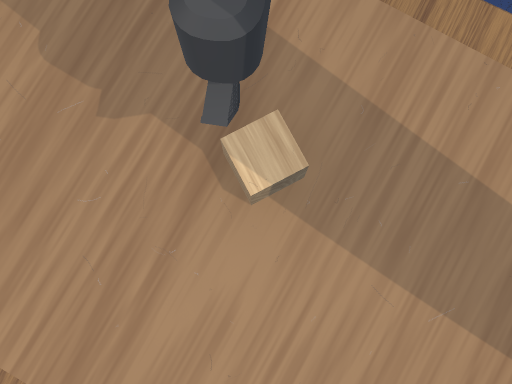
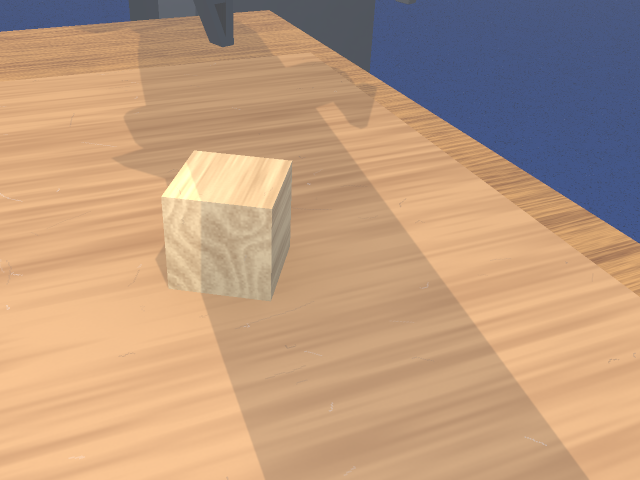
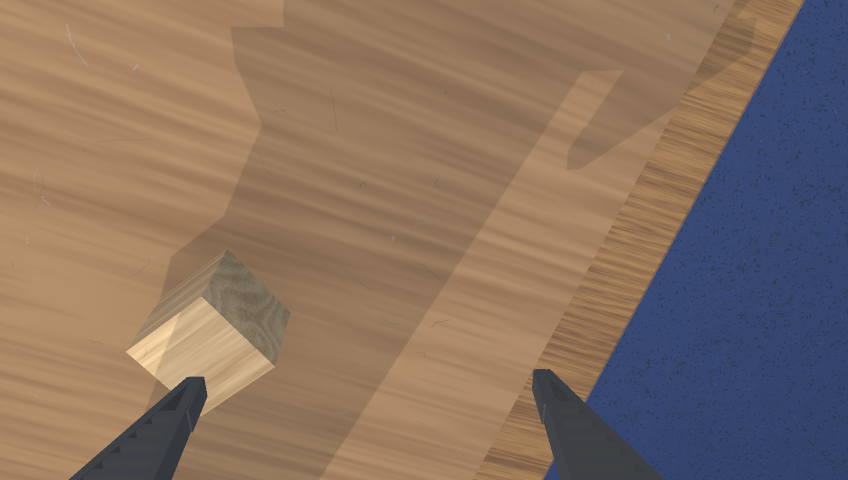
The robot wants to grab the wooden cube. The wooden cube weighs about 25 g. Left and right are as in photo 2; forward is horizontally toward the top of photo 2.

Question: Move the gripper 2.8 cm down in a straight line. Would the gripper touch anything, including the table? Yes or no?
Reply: No
